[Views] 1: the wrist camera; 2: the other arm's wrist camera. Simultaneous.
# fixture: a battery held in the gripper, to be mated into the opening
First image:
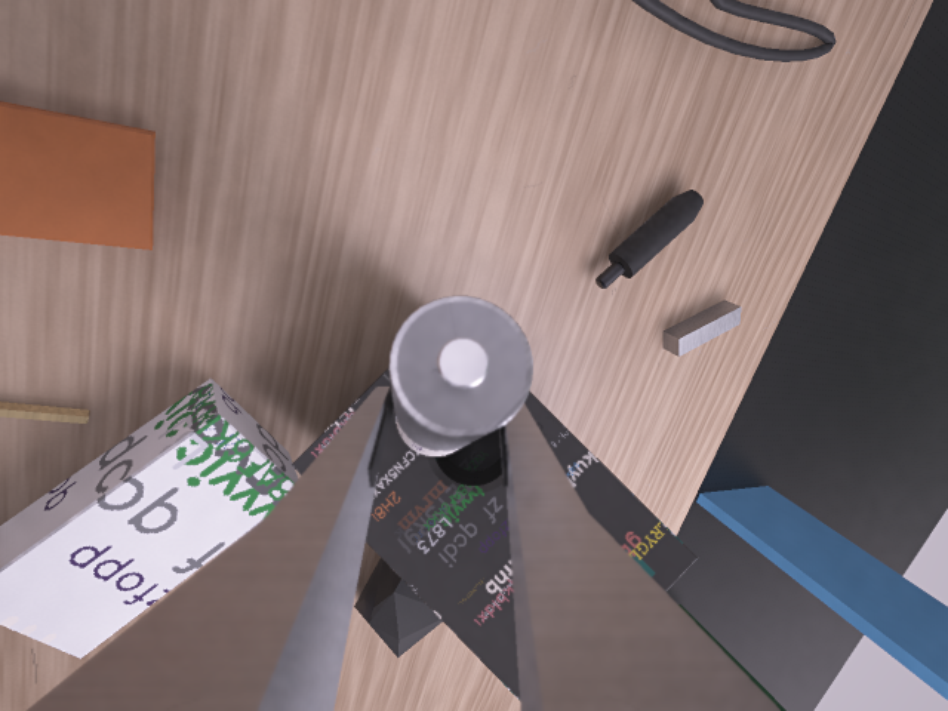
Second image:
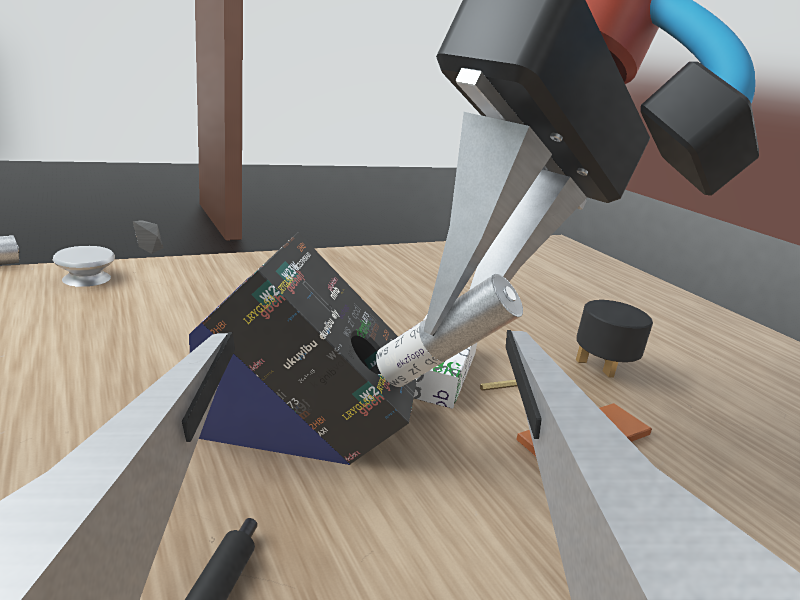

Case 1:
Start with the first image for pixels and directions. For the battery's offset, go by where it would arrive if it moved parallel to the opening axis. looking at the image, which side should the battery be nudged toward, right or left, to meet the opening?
right
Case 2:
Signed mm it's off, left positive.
10.2 mm
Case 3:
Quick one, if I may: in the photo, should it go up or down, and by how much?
Down, 7.9 mm
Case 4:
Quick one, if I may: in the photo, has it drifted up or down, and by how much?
Up, 7.9 mm
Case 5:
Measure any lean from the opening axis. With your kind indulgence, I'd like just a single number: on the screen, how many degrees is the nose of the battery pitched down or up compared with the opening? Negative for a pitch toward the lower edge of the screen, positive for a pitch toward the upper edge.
-9°
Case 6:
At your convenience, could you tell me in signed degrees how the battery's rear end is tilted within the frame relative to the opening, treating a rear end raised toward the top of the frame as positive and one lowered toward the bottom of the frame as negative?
+9°
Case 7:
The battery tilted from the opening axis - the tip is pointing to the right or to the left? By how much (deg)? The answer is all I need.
left, 7 degrees
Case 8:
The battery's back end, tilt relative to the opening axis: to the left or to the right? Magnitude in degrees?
right, 7 degrees
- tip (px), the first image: (435, 416)
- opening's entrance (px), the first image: (473, 445)
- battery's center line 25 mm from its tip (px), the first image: (441, 404)
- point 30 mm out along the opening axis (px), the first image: (472, 458)
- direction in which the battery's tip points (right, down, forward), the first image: [-0.12, 0.22, 0.97]
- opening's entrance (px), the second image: (370, 352)
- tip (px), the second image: (391, 367)
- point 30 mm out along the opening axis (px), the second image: (417, 315)
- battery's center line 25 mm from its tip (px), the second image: (429, 343)
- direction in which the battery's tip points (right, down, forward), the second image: [-0.70, 0.49, 0.51]
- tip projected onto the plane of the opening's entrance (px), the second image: (388, 369)
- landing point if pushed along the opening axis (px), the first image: (436, 416)
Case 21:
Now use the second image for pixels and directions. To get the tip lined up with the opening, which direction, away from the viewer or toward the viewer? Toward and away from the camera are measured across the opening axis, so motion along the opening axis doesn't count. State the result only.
toward
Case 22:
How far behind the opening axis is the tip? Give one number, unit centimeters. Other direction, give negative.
0.51
